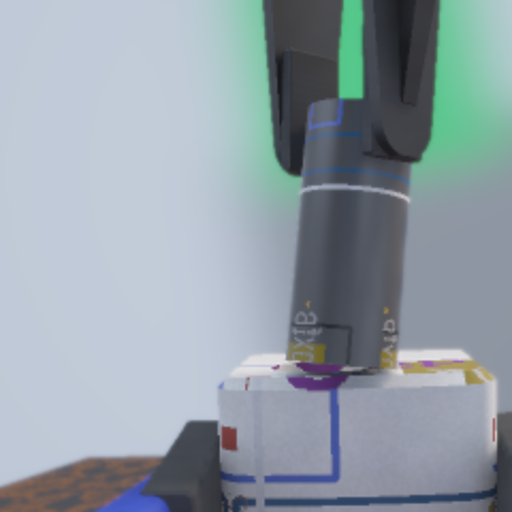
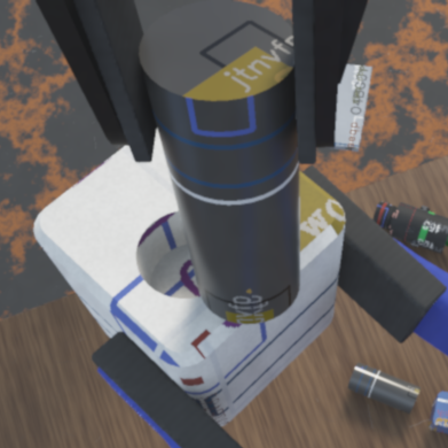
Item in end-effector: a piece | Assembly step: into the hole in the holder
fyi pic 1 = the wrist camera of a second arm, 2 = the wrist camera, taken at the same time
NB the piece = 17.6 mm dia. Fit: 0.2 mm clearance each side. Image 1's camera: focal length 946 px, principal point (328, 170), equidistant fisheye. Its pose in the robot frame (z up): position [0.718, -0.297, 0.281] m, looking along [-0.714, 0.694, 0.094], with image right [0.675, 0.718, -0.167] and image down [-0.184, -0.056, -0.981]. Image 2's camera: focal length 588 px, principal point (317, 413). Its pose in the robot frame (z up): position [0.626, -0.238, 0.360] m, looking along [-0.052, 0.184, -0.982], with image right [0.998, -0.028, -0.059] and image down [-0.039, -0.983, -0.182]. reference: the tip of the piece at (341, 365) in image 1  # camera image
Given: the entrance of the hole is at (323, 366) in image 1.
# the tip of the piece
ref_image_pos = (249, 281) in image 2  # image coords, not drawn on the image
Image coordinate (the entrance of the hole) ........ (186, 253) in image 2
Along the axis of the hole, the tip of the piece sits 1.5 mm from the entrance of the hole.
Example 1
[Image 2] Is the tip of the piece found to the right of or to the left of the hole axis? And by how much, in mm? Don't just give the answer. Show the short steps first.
Tip at (249, 281), hole at (186, 253)
Gap along the axis ≈ 1.5 mm
Pushed straight in, it lands at (250, 285)
Its miss has a component of 53.8 px to the right
Scale that way ≈ 5.71 px/mm
Offset = 53.8 / 5.71 = 9.4 mm
Answer: right, 9.4 mm
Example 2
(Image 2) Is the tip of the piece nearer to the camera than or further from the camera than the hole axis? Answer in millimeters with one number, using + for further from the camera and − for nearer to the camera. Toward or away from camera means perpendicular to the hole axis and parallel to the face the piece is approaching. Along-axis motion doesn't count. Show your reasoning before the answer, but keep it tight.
Image 2: tip at (249, 281), hole at (186, 253)
Image 1: tip at (341, 365), hole at (323, 366)
Let g be the gap along the axis, d the offset away from image 2's camera, and s the offset to the right in image 2
s ≈ 9.4 mm
In image 2 it looks -7.3 mm out along the axis: 0.55 g + 0.83 d - 0.06 s = -7.3
In image 1 it looks 0.1 mm out along the axis: 0.99 g + 0.09 d - 0.06 s = 0.1
Solving: g = 1.5 mm, d = -9.1 mm
Answer: -9.1
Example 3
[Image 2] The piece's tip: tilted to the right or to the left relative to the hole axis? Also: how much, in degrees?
left, 2°
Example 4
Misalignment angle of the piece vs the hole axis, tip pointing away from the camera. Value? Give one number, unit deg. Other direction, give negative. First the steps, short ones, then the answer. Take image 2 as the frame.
Tip at (249, 281)
30 mm back along its center line: (230, 131)
If it were straight, that would be at (230, 159)
The difference has a component of 30.3 px further from the camera
At about 6.66 px/mm, that's 30.3 / 6.66 = 4.5 mm
Its back end leans asin(4.5 / 30) = 9° that way, so its tip points nearer to the camera
Answer: -9
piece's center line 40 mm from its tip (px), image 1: (361, 117)
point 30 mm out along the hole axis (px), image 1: (318, 190)
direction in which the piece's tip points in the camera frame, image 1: [-0.08, 0.97, -0.21]
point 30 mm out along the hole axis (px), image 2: (144, 125)
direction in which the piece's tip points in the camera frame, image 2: [-0.02, 0.43, 0.90]
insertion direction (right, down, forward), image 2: [-0.03, 0.29, 0.96]
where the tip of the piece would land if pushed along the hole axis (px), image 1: (341, 374)
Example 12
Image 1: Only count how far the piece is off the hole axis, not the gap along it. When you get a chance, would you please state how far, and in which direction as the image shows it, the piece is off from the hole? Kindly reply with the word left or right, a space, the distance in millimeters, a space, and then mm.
right 2.9 mm
